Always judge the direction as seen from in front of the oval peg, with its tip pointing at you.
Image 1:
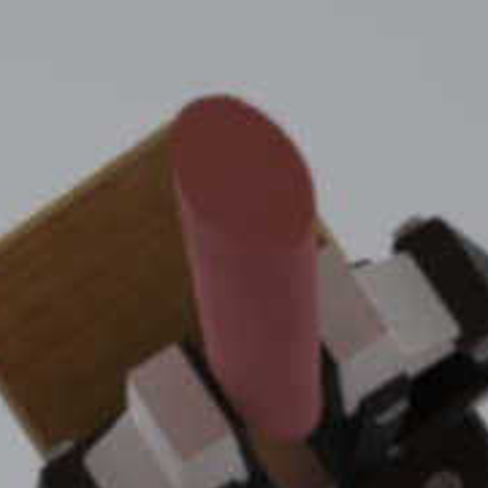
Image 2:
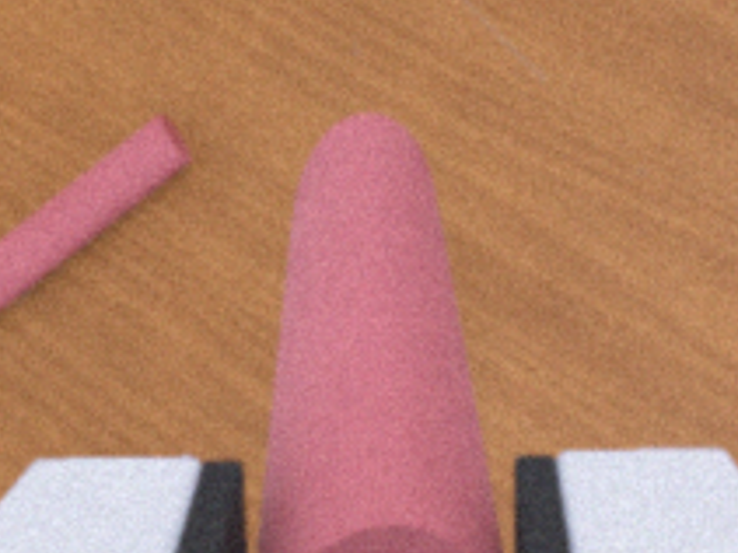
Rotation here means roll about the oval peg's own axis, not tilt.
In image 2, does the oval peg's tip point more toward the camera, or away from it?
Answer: Away
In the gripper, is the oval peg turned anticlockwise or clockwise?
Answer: Anticlockwise
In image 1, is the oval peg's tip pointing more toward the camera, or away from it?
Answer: Toward
